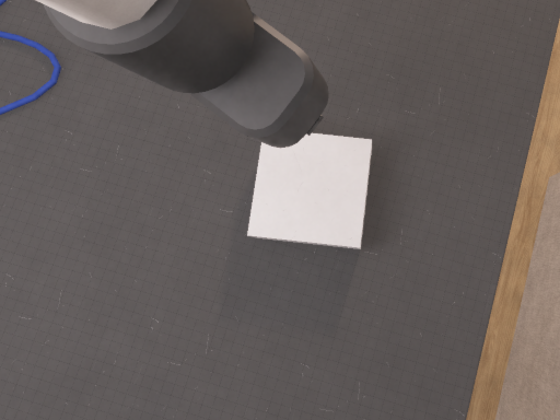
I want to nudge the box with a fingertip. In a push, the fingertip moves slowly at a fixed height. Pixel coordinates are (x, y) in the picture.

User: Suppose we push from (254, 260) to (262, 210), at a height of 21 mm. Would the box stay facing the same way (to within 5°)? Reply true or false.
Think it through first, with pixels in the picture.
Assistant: In the picture, it goes mostly up.
The center of mass is at (313, 190).
The push's line passes left of the center of mass.
Pushing up, left of the center of mass, turns it clockwise.
Answer: false
